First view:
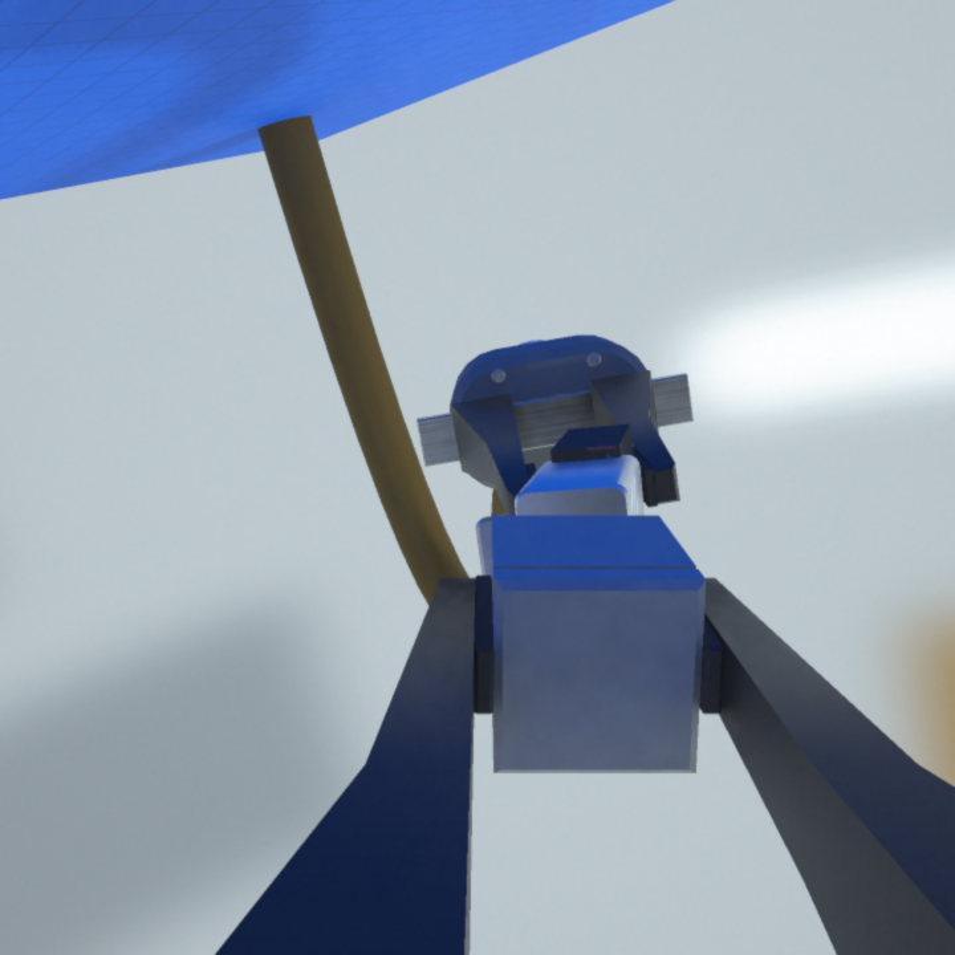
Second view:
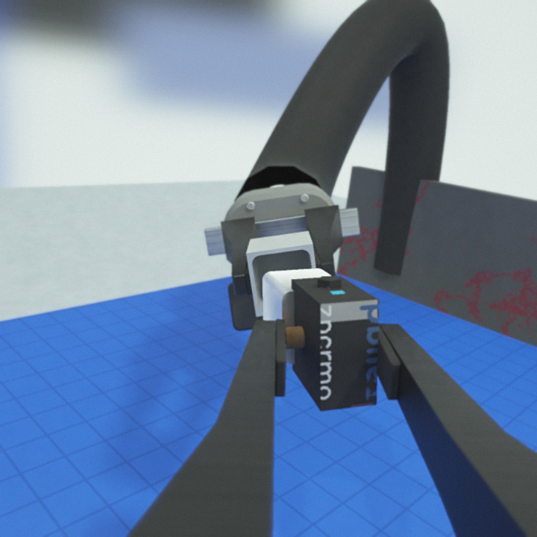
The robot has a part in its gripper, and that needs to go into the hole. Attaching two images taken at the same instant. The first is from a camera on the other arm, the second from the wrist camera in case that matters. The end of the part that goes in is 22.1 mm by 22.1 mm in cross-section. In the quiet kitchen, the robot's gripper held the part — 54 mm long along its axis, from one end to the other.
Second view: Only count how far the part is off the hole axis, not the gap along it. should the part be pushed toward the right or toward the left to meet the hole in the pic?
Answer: toward the left
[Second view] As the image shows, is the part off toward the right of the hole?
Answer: Yes
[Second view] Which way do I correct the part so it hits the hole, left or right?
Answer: left
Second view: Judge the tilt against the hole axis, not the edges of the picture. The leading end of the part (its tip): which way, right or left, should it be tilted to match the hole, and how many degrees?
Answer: Right, 13.1°
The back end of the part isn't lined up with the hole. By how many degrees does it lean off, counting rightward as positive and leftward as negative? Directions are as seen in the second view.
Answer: +13.1°
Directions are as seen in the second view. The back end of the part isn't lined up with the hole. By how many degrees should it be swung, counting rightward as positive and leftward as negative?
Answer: -13.1°
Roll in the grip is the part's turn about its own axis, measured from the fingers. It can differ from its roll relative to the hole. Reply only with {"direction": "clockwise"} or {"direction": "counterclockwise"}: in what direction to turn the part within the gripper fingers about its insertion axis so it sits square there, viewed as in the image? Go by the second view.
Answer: {"direction": "clockwise"}
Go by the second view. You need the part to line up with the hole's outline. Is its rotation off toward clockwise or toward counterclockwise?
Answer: It's off toward clockwise.
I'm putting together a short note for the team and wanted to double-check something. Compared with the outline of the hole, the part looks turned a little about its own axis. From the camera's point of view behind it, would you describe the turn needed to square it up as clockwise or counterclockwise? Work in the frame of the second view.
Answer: Counterclockwise
